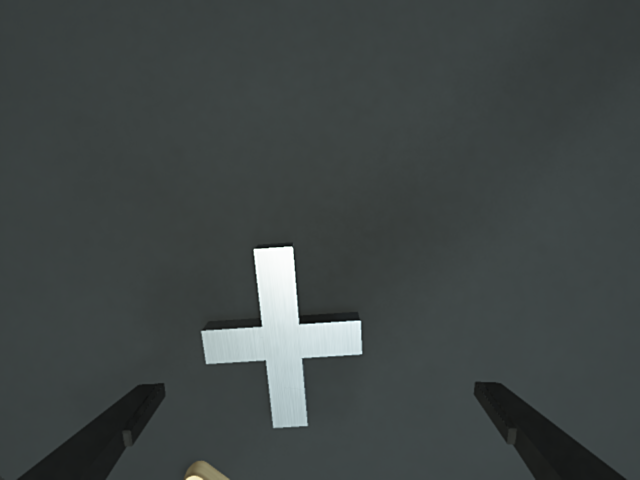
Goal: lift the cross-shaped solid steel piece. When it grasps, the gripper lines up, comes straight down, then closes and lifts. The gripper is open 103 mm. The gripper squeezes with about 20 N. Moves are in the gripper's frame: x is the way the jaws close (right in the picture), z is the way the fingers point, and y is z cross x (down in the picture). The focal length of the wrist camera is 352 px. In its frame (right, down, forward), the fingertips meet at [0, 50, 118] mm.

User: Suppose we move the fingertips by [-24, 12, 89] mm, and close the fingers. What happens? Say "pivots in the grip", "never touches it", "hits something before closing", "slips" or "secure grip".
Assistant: secure grip
